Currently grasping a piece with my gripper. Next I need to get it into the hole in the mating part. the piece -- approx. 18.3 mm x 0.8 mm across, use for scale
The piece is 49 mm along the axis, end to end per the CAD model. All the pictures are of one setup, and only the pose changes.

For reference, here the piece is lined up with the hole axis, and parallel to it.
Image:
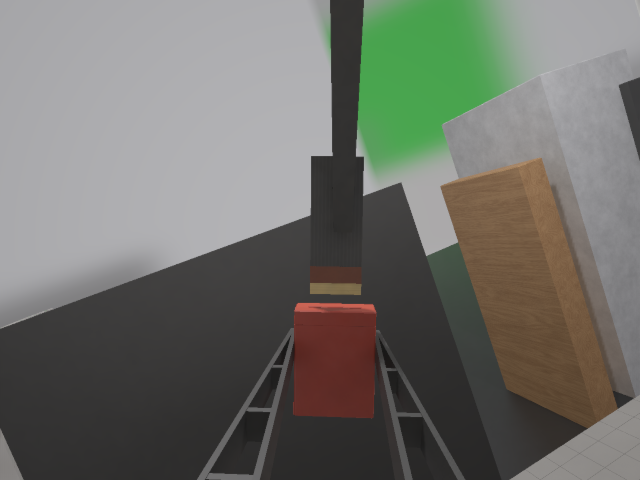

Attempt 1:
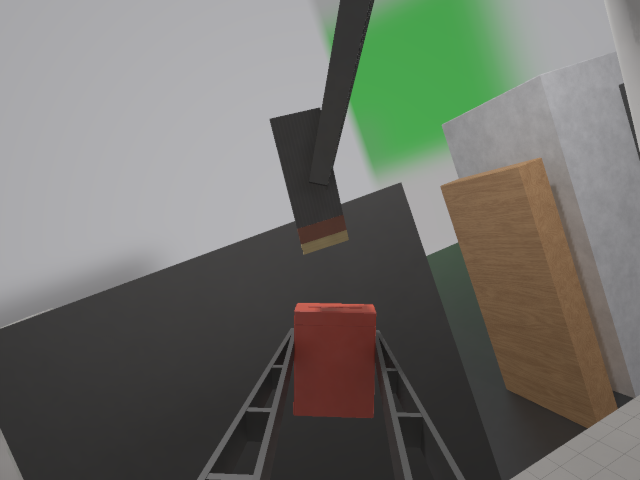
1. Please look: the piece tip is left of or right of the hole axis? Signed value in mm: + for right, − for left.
-3.5
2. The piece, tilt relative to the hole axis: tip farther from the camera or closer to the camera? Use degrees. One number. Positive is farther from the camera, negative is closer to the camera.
12
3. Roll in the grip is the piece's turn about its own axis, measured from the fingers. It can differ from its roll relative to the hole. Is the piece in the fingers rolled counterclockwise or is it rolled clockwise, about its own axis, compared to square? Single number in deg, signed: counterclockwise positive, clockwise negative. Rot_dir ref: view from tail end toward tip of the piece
17
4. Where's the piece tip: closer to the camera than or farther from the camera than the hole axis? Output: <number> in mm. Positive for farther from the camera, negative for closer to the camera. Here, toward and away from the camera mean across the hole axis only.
6.7
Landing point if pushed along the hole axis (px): [325, 302]
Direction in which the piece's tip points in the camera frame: [0.22, 0.93, 0.28]
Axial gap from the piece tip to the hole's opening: 21.0 mm

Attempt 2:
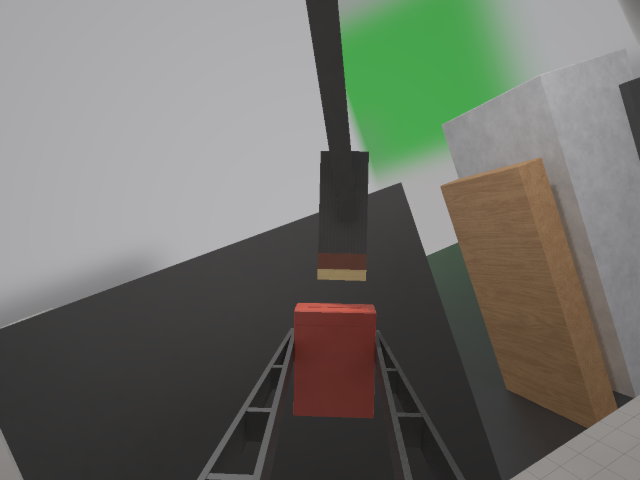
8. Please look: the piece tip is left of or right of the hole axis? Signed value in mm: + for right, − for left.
2.2
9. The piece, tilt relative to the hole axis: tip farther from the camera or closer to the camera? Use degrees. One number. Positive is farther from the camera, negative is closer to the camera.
-6
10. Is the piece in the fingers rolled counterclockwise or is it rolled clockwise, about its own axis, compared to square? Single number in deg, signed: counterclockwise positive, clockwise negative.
-2
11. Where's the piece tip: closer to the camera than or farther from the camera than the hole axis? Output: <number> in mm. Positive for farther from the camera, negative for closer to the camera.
7.8
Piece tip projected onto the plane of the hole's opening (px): [341, 301]
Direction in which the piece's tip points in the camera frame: [-0.02, 1.00, -0.01]
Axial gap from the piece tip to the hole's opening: 8.4 mm

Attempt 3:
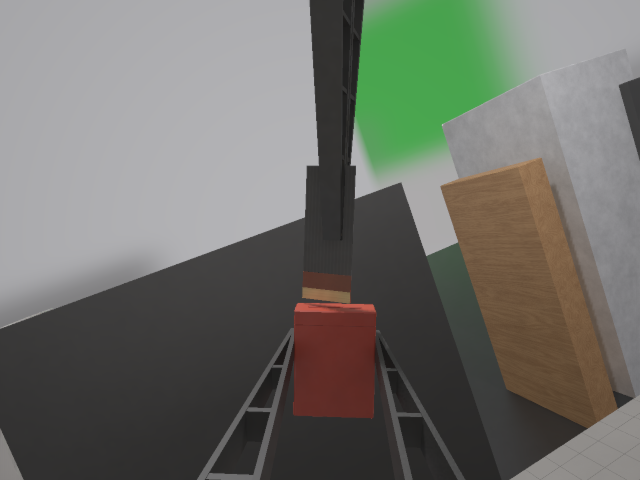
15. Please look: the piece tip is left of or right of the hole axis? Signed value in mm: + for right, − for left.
-3.4
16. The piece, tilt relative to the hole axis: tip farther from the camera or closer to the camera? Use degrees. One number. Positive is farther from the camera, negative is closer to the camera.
0
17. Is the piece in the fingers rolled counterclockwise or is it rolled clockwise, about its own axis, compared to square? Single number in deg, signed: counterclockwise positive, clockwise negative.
0
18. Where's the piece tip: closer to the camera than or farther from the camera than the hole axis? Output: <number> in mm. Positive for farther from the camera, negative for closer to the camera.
2.4
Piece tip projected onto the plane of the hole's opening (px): [325, 305]
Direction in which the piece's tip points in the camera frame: [-0.04, 0.99, 0.09]
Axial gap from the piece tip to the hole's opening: 1.8 mm

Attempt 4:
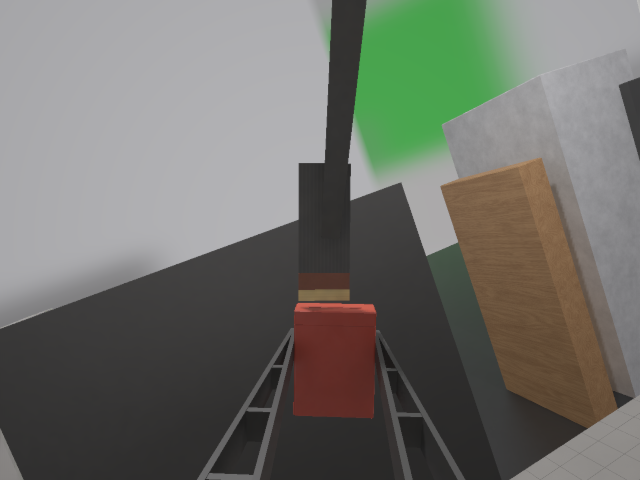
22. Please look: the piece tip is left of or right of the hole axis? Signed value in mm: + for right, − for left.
-4.0
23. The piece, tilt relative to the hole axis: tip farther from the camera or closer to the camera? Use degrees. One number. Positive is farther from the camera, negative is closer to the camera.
0
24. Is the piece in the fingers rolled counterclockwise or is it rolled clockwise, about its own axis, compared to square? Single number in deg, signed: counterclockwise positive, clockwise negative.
6
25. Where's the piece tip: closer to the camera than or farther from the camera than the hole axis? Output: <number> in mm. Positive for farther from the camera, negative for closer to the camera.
0.1
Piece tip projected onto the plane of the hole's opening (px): [323, 306]
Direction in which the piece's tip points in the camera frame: [0.00, 1.00, 0.09]
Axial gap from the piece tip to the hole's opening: 2.4 mm

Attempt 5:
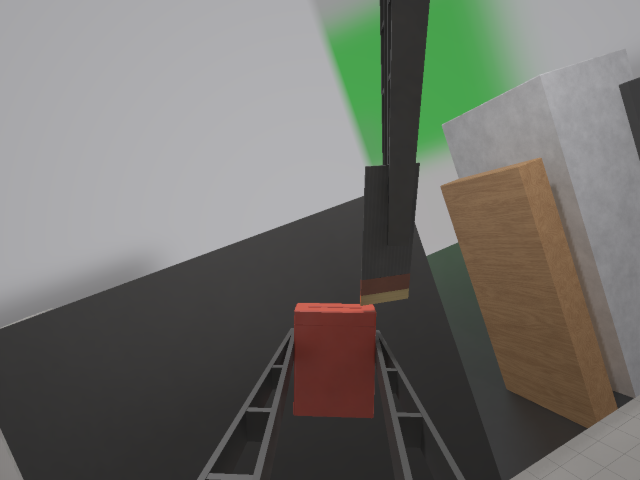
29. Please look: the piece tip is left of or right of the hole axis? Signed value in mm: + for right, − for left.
17.4
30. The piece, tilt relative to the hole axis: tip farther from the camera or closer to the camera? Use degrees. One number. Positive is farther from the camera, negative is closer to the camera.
17
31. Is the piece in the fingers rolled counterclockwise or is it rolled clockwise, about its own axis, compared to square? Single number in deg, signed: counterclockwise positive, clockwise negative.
19
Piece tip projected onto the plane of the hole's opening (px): [384, 309]
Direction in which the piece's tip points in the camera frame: [0.01, 0.93, 0.38]
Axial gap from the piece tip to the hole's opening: 2.7 mm
